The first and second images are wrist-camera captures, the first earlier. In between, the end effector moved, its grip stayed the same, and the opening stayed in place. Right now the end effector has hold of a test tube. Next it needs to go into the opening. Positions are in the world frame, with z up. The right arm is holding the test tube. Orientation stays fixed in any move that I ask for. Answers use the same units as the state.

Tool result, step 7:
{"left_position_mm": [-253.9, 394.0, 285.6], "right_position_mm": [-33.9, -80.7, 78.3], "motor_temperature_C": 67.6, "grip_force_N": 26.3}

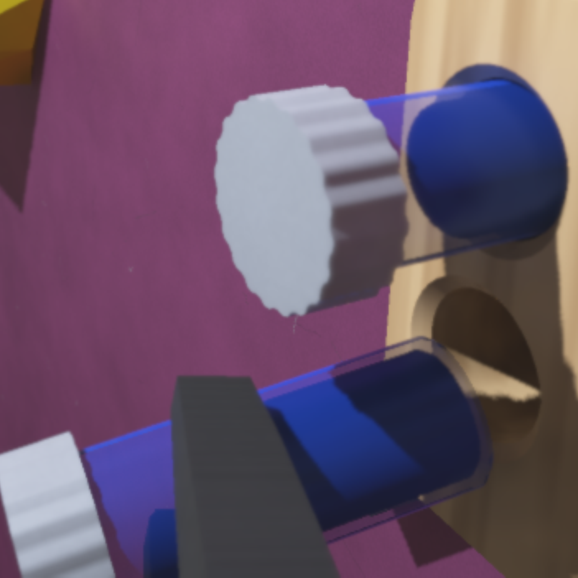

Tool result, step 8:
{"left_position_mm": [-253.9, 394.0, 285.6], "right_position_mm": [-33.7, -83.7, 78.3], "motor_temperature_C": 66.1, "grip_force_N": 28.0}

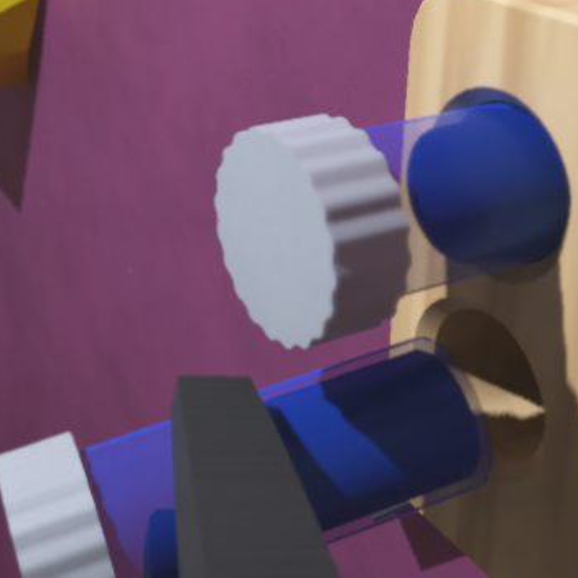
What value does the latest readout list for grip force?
28.0 N
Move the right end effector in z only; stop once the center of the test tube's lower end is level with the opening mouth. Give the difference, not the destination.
[0.0, 0.0, -3.5]
